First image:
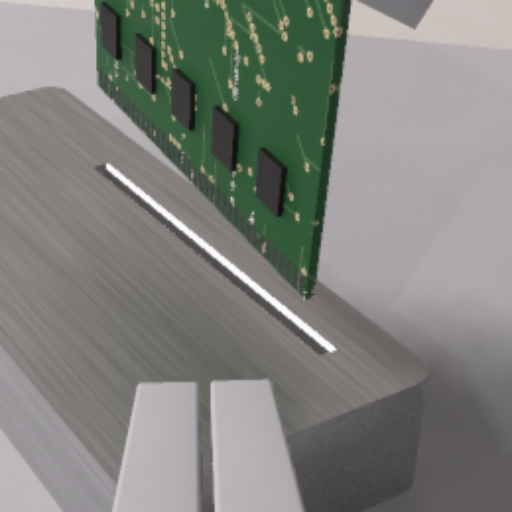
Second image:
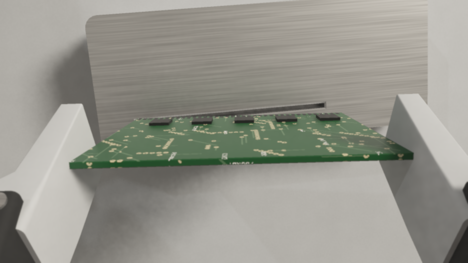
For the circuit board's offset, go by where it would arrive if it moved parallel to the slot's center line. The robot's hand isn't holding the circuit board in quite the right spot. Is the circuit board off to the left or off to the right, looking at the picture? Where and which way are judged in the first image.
It's off to the left.

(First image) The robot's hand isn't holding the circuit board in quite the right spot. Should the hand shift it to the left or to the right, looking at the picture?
It should shift it to the right.

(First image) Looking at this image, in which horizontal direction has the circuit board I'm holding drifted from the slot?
To the left.

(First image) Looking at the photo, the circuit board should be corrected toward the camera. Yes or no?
Yes

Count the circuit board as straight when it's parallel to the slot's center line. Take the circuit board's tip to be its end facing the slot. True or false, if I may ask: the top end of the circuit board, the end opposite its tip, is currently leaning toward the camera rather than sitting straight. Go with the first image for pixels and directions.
True

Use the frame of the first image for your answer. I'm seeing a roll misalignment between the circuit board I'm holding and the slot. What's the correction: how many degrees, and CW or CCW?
3° CCW

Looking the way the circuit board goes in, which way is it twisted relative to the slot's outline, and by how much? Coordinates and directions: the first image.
Clockwise, 3°

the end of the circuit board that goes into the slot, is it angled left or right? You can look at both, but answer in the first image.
left

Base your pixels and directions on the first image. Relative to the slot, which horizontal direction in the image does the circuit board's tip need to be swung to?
Right
